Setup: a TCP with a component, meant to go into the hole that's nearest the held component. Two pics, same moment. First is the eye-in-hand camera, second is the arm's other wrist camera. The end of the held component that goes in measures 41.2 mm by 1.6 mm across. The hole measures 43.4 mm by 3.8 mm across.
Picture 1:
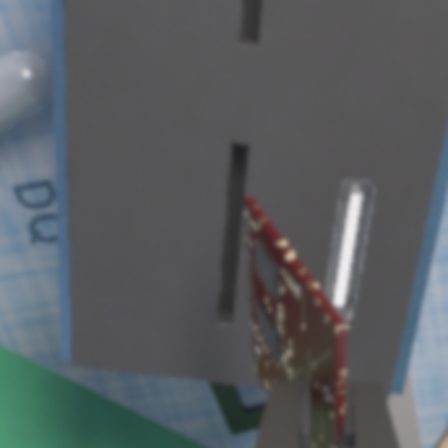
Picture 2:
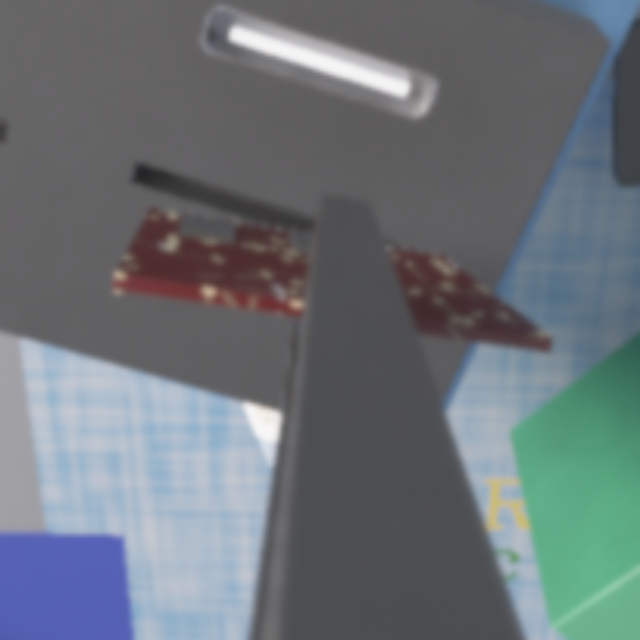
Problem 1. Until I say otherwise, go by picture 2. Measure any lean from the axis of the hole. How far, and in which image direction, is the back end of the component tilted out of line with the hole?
5° to the right
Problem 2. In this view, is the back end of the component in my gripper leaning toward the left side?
No
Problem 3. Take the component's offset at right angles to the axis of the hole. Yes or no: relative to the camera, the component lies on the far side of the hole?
No
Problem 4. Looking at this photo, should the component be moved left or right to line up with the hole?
It should be moved left.
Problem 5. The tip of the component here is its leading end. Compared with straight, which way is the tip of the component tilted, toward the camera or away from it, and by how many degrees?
Away from the camera, 21°
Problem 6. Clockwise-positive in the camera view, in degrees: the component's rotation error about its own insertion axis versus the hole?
-8°
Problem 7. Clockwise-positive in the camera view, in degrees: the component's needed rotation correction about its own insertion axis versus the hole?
8°
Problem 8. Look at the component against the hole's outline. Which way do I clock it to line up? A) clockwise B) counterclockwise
A
